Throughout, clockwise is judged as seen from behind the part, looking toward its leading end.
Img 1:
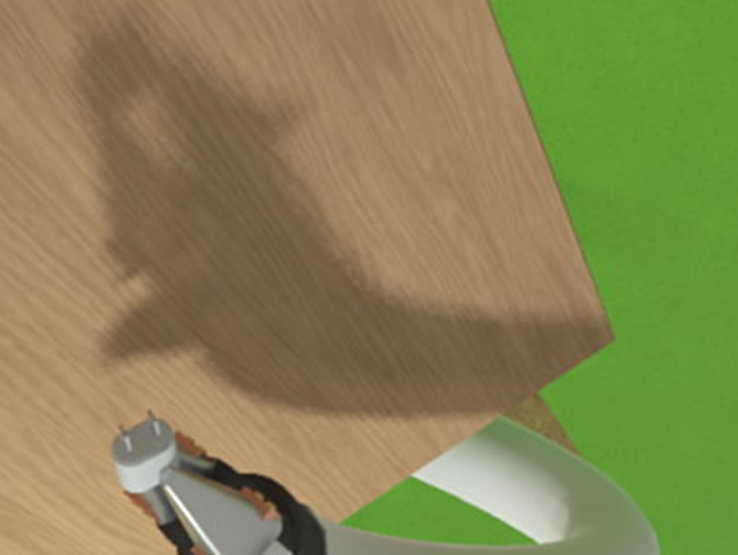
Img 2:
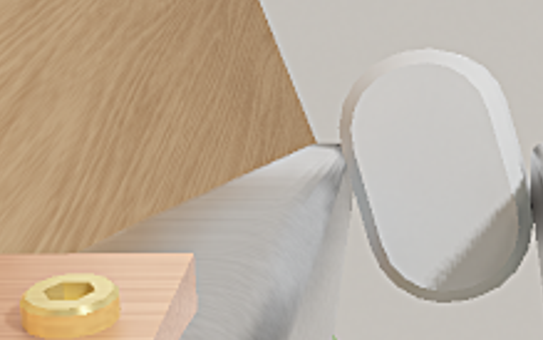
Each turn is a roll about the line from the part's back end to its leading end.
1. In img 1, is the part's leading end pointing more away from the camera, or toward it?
Toward

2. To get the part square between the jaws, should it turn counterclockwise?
No

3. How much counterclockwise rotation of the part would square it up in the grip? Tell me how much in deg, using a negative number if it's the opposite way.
-16
